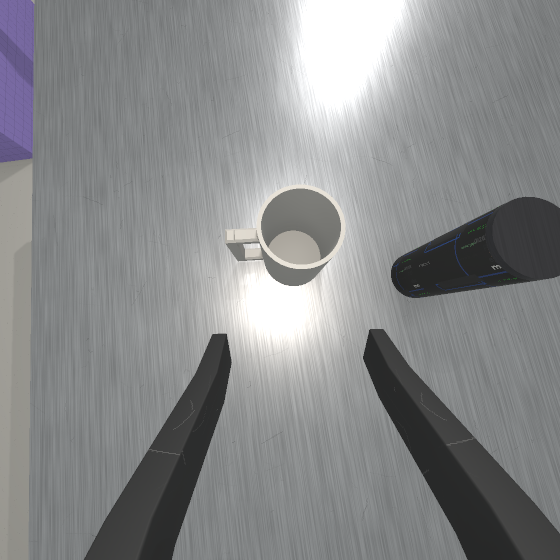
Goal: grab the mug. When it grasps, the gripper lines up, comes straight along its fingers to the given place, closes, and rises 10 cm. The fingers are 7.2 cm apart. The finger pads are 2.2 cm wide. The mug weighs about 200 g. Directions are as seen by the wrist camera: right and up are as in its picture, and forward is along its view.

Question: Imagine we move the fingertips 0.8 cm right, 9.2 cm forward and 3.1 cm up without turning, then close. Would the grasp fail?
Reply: Yes.

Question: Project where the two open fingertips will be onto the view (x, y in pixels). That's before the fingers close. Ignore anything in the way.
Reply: (259, 285) and (338, 283)
